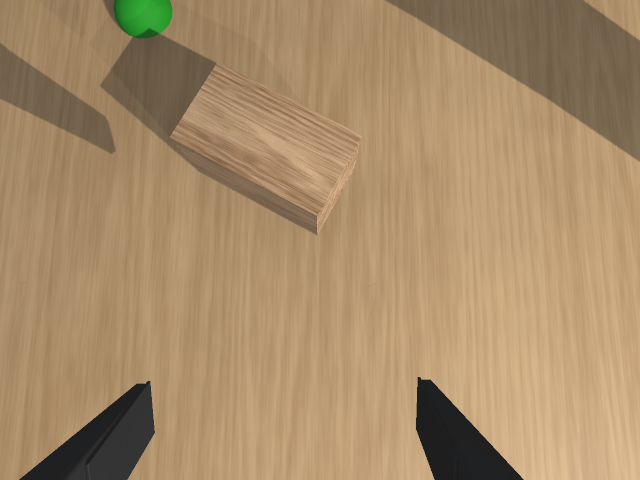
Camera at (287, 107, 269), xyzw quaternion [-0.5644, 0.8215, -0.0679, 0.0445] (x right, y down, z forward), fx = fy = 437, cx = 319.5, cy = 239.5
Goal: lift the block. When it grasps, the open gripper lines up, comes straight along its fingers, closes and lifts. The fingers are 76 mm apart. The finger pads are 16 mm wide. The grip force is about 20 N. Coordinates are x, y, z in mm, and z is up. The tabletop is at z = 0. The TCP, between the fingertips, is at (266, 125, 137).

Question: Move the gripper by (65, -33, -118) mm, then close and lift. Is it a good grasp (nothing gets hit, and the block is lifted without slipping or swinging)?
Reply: No.
